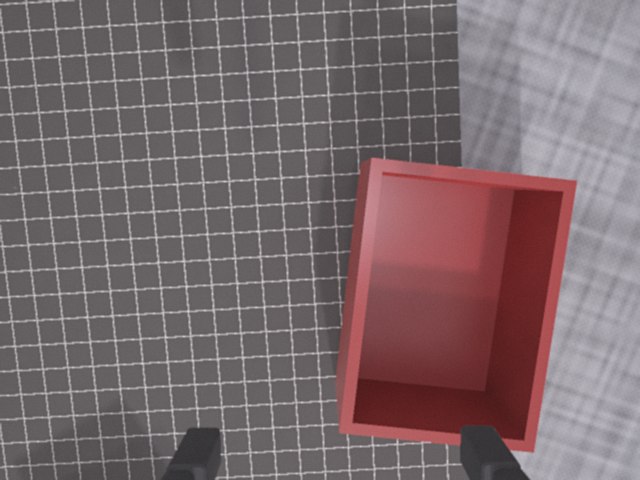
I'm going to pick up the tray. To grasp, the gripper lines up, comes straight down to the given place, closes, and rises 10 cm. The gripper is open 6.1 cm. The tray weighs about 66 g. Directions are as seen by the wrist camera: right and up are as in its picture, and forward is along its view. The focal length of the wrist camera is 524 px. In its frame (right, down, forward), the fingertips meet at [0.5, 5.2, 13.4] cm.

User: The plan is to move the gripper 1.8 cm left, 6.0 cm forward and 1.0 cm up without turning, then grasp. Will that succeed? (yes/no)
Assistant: yes

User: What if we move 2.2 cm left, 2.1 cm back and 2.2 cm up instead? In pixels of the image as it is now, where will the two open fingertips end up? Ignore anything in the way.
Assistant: [100, 385] and [384, 383]

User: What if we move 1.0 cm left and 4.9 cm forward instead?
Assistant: [219, 391] and [394, 389]
